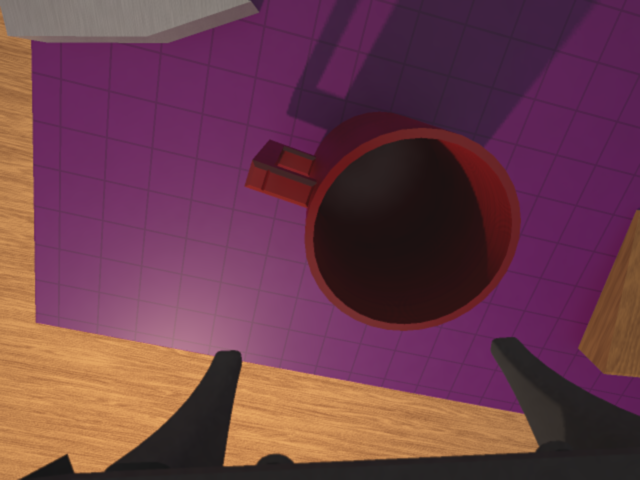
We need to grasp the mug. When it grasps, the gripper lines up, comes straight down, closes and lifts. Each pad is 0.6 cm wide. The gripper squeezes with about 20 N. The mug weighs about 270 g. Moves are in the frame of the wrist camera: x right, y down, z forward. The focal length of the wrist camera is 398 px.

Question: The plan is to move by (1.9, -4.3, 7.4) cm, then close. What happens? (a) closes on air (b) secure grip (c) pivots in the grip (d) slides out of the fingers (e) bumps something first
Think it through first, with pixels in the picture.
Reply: Open fingertips: (317, 210) and (461, 203)
Their height above the table: 8.2 cm
Way in: a finger hits the mug at (315, 219).
Answer: e

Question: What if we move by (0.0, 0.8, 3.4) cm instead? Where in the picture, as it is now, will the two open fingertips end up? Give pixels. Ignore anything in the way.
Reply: (261, 350) and (448, 342)

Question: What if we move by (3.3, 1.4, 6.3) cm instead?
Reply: (351, 347) and (506, 340)

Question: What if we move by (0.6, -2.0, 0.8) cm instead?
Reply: (271, 276) and (501, 265)

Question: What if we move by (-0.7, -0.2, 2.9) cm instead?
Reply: (238, 326) and (431, 317)

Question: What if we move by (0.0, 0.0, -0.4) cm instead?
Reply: (238, 363) and (498, 350)

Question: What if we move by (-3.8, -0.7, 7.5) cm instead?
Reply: (188, 292) and (332, 285)

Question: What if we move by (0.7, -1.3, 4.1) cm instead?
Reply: (283, 287) and (460, 279)
